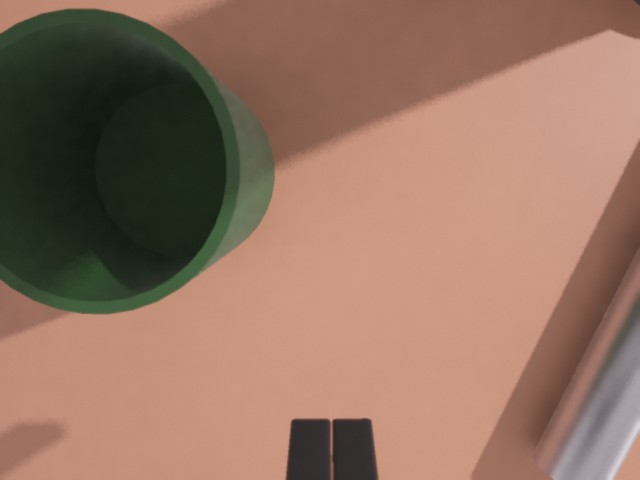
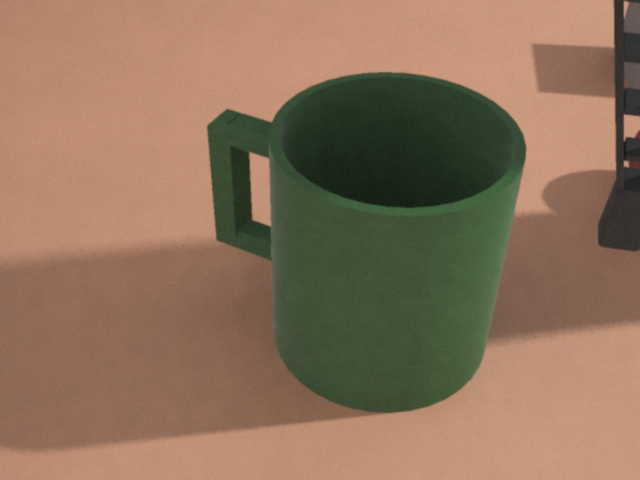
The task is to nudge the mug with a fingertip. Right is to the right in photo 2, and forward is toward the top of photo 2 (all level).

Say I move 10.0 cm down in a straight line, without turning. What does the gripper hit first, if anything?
Nothing
